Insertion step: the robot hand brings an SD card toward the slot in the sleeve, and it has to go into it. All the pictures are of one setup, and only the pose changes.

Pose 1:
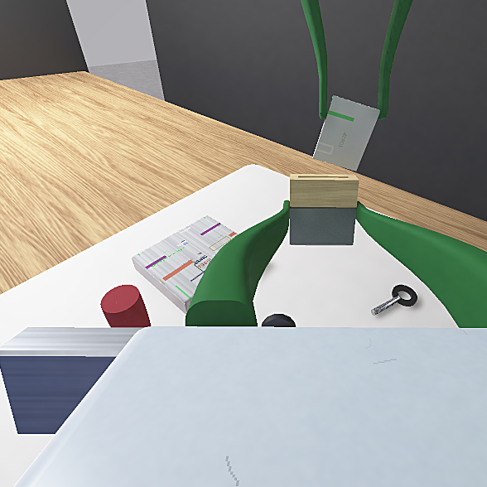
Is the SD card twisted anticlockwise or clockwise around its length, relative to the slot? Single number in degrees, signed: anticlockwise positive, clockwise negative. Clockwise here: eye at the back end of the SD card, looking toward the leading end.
0.0
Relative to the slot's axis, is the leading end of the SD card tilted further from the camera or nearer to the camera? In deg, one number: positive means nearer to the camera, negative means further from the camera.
-3.1
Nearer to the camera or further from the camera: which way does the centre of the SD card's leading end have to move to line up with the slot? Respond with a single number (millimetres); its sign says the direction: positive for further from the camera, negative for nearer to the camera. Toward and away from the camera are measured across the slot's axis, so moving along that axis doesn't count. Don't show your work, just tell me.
-13
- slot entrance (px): (323, 176)
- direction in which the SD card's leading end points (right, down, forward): [-0.28, 0.86, 0.42]
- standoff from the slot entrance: 4 mm

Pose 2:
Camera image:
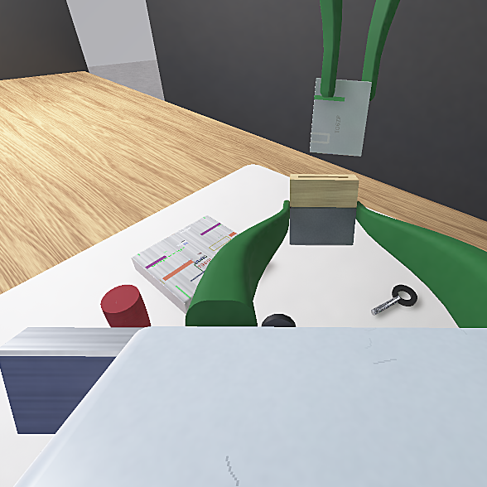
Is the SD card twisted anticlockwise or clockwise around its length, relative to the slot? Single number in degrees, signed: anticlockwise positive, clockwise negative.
-2.8
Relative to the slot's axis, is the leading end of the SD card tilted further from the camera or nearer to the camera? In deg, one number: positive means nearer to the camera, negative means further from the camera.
2.2
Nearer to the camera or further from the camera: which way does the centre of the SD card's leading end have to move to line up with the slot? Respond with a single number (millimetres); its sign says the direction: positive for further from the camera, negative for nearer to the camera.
2
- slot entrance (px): (323, 176)
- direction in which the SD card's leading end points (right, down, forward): [-0.07, 0.94, 0.32]
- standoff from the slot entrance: 12 mm

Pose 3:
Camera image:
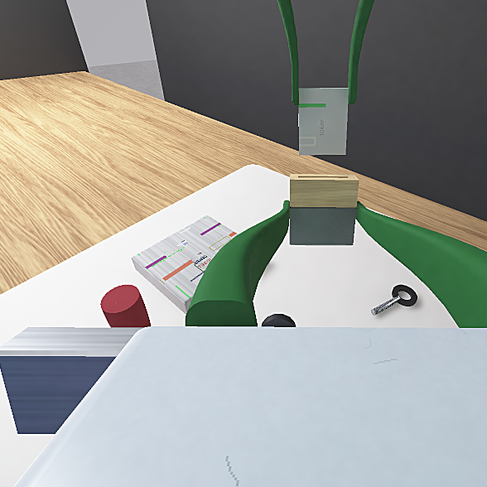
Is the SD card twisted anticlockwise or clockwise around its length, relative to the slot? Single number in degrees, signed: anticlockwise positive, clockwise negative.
0.0
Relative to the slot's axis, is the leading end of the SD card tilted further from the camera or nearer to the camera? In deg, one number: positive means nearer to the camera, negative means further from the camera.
1.0
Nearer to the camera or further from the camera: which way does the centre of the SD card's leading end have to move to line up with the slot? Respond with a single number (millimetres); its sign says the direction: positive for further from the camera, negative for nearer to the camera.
-12
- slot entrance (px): (323, 176)
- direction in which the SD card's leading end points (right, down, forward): [0.01, 0.94, 0.33]
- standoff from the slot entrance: 9 mm
